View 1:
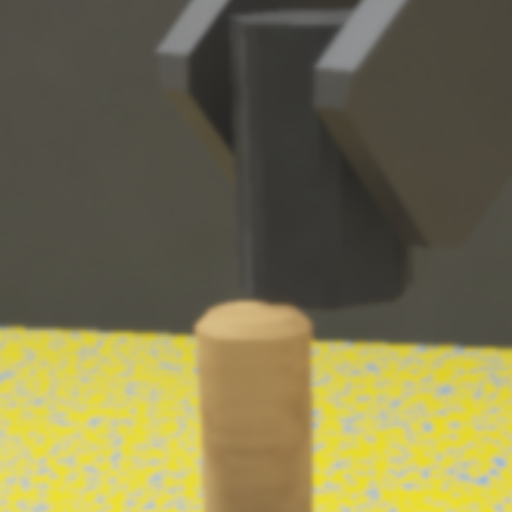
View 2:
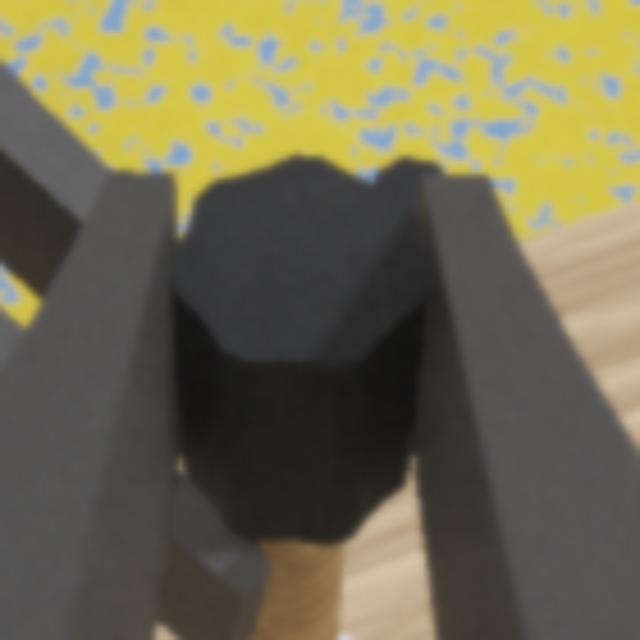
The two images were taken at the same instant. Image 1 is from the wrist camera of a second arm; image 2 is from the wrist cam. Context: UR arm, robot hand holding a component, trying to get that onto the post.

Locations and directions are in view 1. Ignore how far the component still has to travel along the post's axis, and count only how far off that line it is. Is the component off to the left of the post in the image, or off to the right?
It's off to the right.
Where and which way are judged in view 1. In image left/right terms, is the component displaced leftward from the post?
No
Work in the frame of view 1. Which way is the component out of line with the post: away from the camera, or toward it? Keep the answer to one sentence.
It is out of line away from the camera.
